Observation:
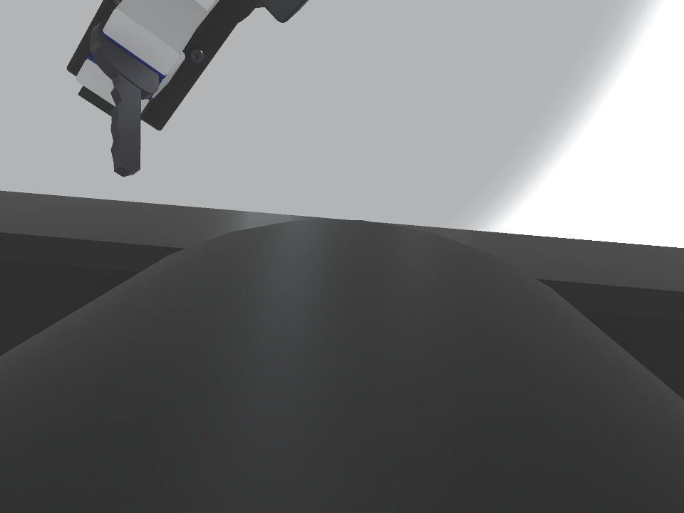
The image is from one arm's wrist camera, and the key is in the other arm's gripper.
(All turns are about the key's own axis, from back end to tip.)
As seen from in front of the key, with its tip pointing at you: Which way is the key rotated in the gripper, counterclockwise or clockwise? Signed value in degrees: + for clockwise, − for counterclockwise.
16
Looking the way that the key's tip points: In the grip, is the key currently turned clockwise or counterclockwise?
counterclockwise
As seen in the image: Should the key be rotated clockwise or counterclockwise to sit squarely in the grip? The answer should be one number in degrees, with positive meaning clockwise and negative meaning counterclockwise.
-16
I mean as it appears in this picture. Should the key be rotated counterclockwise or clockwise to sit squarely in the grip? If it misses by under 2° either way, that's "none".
counterclockwise
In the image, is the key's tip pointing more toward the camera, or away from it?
toward
